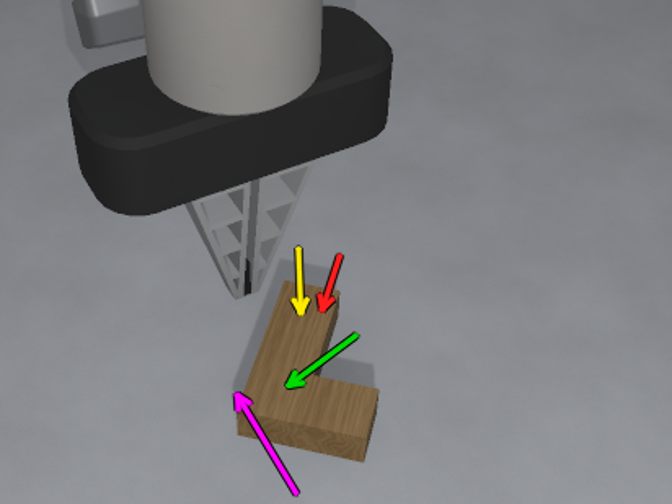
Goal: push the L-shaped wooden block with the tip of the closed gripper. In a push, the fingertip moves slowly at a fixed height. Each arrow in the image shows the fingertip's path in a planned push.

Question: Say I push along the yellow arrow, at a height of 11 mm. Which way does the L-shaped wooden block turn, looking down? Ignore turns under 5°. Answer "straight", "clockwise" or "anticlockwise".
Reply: straight
